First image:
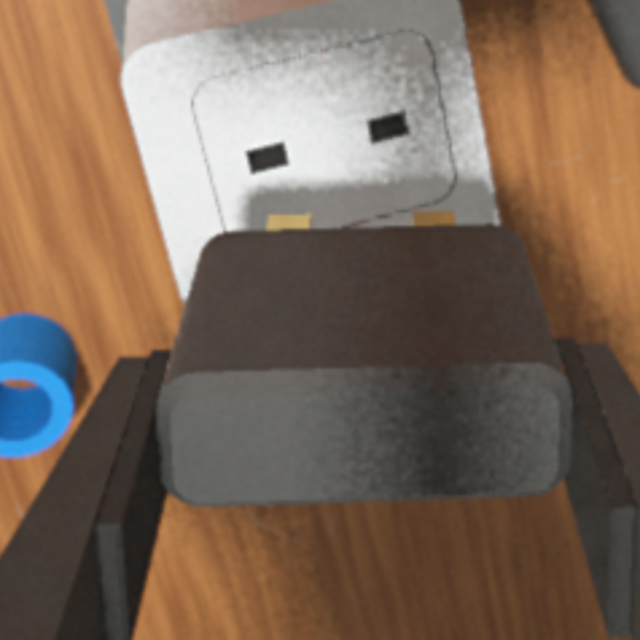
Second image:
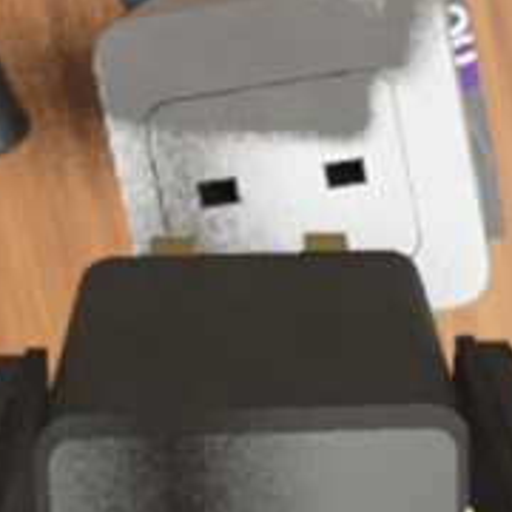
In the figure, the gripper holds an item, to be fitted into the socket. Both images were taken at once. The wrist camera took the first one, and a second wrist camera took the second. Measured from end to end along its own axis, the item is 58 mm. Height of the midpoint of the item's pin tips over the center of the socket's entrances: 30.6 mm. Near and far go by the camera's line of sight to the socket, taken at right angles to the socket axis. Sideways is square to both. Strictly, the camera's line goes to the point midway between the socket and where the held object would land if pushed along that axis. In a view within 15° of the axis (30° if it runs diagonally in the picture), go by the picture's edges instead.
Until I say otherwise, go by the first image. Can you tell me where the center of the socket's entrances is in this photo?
[328, 142]

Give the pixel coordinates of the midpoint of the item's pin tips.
[361, 223]

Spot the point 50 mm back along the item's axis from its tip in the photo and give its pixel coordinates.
[365, 401]

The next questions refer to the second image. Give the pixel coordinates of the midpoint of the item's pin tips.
[249, 245]

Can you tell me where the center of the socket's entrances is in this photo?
[281, 183]

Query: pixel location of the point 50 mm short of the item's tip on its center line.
[253, 442]

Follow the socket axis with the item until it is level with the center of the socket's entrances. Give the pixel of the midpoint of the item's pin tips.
[275, 182]

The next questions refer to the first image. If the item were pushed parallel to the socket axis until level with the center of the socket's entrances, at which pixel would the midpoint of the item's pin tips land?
[334, 143]

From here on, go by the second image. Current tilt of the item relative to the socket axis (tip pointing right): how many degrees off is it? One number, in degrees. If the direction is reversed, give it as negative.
-10

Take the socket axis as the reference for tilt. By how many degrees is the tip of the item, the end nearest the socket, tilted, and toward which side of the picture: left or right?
10° to the left

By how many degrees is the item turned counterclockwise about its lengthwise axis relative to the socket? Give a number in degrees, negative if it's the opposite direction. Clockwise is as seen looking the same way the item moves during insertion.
-10

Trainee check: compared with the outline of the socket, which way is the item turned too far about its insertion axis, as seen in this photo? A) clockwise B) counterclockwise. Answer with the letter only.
A

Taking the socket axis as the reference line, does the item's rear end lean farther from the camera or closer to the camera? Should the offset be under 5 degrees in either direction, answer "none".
none

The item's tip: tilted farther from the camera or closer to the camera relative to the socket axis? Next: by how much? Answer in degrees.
Closer, 1 degree

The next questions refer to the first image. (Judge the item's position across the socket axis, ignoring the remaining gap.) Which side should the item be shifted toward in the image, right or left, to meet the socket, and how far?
Left, 1.0 mm

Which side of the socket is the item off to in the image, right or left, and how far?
Right, 1.0 mm
